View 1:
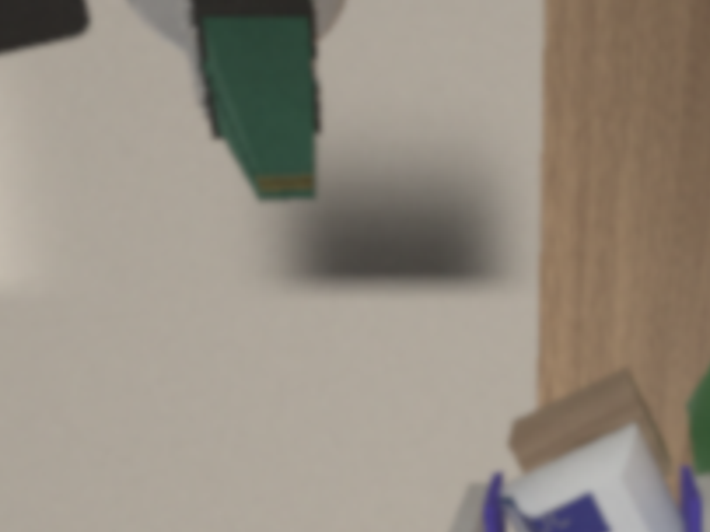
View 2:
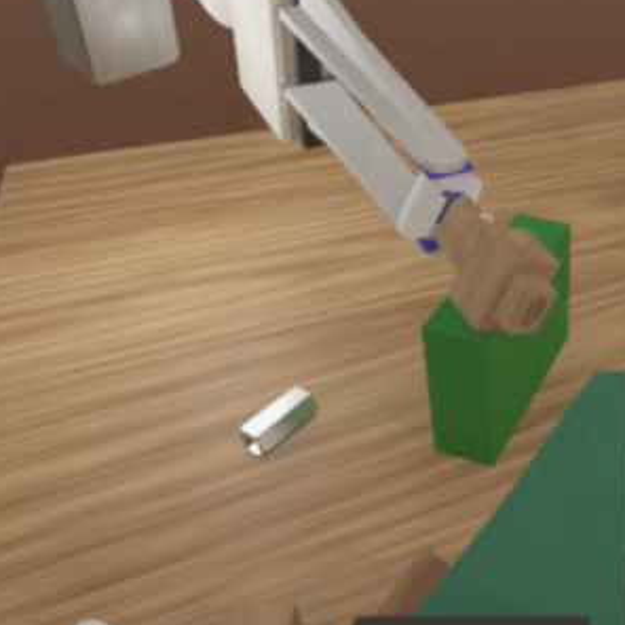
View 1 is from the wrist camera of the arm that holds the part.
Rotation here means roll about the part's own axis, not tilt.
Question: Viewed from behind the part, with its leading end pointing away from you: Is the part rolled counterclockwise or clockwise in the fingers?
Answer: Counterclockwise

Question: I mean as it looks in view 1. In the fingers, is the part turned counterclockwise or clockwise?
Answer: Counterclockwise

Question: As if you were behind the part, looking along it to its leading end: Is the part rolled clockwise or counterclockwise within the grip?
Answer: Counterclockwise
